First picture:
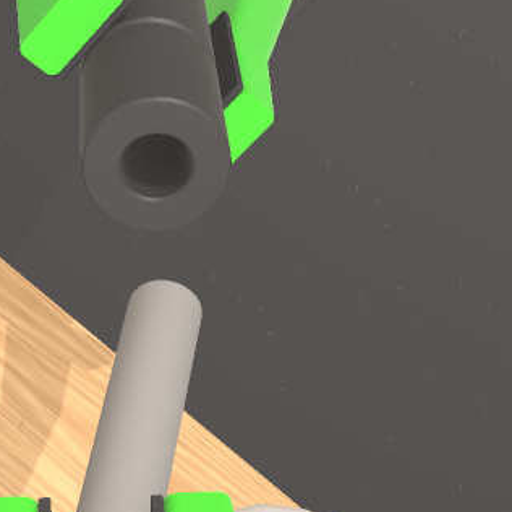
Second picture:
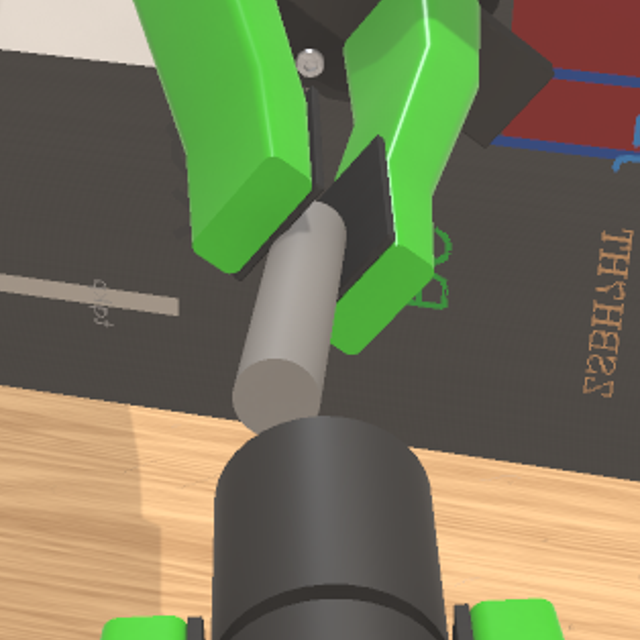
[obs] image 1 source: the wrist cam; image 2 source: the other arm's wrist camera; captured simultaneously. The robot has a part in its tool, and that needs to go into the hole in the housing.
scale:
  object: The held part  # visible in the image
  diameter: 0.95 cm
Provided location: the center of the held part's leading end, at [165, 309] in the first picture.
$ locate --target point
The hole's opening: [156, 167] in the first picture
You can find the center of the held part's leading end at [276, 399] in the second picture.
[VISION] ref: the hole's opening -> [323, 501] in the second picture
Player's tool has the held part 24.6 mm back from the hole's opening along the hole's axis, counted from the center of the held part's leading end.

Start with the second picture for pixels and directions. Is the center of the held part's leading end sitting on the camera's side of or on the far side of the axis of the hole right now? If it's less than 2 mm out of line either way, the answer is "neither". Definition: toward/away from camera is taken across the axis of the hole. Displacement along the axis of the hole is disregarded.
far side
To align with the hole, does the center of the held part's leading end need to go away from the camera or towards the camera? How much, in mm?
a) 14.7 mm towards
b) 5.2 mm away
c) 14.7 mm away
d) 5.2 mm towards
d
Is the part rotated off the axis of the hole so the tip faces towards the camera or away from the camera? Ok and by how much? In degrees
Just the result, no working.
10.9° towards
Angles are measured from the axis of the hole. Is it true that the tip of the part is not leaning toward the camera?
No
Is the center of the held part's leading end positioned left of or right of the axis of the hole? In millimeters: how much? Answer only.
4.4 mm left
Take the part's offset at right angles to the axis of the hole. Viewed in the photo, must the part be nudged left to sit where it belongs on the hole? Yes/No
No
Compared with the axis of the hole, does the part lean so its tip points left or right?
left
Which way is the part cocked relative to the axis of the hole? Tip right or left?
left
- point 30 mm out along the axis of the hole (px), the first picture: [167, 289]
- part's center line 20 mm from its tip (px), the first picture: [141, 416]
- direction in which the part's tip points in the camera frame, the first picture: [0.17, -0.68, 0.71]
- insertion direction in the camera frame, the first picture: [-0.02, -0.62, 0.78]
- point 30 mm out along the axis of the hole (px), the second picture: [315, 330]
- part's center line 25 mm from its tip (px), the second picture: [294, 312]
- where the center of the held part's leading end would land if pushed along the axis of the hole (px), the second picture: [278, 544]
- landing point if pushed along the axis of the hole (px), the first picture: [156, 210]
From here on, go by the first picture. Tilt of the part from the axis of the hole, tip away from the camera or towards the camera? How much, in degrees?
4.1° towards
